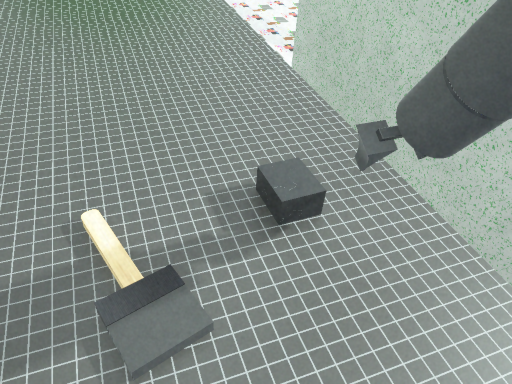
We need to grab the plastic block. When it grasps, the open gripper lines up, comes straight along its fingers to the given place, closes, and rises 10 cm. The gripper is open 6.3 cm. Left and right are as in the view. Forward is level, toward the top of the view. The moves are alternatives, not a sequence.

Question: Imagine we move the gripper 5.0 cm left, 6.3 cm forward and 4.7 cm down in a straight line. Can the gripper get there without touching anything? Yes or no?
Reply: No

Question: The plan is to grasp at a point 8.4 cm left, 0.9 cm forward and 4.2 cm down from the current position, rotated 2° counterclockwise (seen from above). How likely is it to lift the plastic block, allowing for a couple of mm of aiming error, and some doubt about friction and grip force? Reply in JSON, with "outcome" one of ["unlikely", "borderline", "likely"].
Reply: {"outcome": "borderline"}

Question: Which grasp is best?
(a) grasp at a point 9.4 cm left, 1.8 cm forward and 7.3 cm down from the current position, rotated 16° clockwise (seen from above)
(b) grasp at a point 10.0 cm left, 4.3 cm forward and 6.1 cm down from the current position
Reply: (b)
